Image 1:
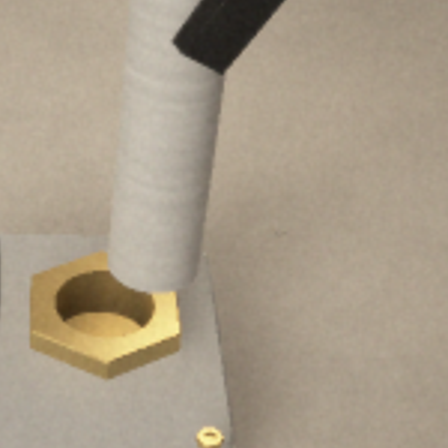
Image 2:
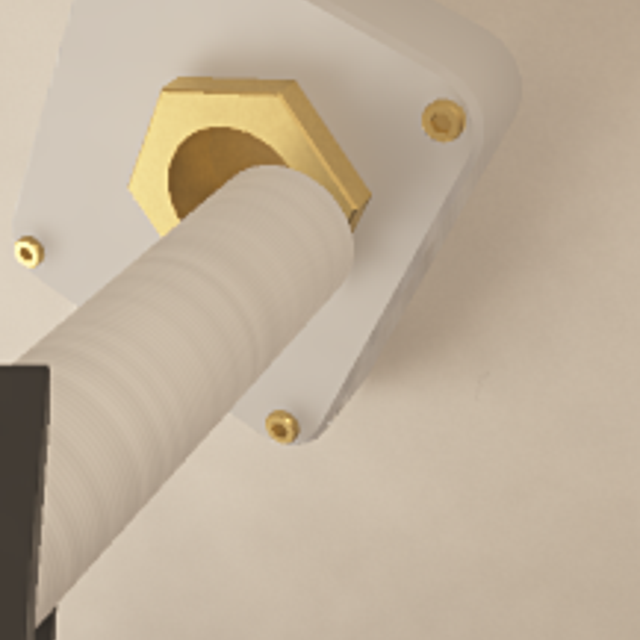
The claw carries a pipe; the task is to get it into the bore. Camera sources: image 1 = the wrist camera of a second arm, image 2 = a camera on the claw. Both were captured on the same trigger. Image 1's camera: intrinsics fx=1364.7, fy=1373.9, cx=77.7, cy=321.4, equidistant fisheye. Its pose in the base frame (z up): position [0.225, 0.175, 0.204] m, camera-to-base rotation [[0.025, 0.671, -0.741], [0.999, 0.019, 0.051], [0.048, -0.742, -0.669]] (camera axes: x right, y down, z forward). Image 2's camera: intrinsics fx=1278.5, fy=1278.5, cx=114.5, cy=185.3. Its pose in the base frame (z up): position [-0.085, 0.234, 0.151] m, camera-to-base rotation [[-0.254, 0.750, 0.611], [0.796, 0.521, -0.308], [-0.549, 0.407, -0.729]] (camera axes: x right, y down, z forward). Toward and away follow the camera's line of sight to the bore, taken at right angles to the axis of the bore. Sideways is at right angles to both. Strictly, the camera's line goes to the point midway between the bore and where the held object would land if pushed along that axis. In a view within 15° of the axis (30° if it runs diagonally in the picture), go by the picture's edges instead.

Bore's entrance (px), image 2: [234, 198]
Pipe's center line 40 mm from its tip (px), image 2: [106, 406]

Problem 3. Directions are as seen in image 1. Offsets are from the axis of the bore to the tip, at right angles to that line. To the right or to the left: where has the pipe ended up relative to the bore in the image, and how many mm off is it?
To the right, 9.0 mm

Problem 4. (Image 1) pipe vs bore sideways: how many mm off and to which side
9.0 mm, right
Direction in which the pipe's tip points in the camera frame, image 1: [-0.05, 0.75, 0.66]
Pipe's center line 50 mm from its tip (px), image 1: [176, 50]
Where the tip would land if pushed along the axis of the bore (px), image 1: [150, 289]
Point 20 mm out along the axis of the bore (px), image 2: [154, 267]
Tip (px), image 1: [153, 263]
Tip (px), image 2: [283, 234]
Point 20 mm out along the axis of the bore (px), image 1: [111, 226]

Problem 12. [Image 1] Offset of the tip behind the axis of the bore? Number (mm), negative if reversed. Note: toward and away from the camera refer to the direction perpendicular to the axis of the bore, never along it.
5.7

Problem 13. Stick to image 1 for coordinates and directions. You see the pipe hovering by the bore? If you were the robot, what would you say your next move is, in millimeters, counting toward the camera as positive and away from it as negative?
+5.7 mm
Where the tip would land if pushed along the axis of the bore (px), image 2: [307, 211]
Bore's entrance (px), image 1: [104, 303]
